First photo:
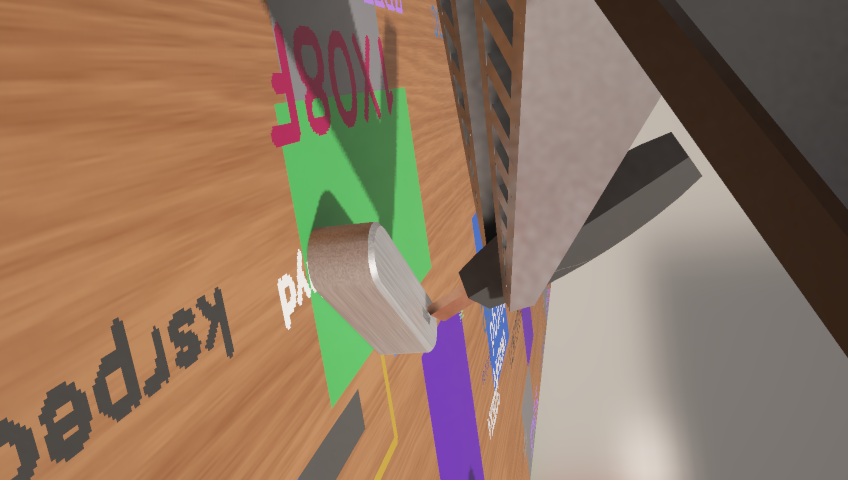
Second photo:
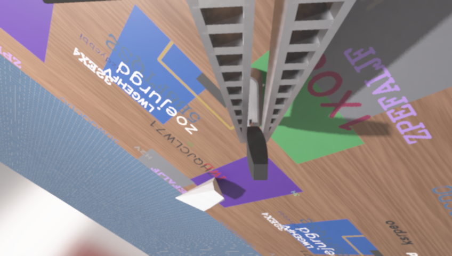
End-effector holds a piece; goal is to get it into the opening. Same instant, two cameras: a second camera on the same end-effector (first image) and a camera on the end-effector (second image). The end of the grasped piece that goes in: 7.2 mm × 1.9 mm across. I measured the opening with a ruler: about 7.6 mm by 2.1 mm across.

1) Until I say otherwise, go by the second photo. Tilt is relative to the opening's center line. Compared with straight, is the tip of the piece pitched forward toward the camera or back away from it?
The tip is pitched back away from the camera.
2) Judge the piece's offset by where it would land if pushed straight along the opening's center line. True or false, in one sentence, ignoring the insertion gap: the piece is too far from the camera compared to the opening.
True, it is too far from the camera.
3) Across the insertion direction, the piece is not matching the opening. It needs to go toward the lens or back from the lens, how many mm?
Toward the lens, 1.8 mm.
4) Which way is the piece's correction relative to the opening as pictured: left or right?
Left
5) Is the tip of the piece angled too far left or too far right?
Too far left
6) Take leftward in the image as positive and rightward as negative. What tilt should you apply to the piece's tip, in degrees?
-11.2°
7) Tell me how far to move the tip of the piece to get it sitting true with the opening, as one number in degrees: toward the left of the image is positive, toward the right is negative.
-11.2°
